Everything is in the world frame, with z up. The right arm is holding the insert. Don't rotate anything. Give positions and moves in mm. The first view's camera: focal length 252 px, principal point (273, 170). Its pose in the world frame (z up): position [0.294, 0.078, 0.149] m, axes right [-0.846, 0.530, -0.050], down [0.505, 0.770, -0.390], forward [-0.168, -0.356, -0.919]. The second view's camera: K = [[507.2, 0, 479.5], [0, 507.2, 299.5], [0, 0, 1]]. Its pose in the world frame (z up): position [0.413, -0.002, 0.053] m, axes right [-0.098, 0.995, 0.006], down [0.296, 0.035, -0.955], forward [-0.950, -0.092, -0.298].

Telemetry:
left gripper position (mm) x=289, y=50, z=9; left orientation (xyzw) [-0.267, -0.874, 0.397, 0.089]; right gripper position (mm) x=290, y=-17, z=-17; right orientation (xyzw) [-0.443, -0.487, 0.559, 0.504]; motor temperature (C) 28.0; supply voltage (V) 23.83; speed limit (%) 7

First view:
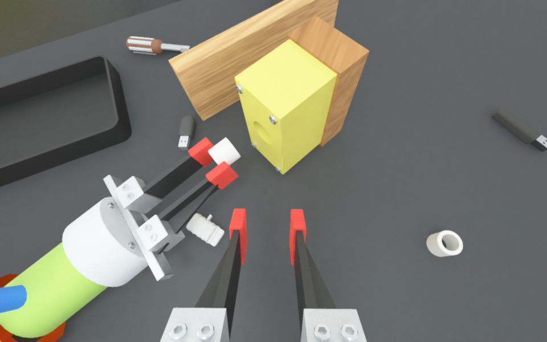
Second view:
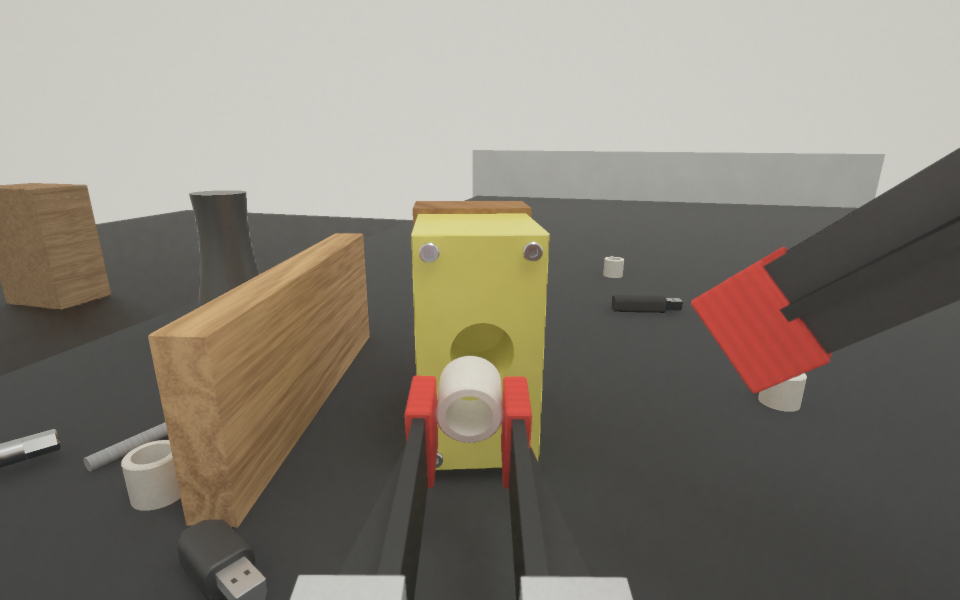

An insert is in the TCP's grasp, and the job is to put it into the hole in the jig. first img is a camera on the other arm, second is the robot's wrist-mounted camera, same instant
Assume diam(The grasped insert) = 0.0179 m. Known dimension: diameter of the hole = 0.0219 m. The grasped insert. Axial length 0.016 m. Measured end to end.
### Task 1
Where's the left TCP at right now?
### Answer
x=289, y=50, z=9

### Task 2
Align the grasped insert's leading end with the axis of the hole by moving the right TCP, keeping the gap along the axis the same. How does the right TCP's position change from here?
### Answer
x=-1, y=5, z=-1
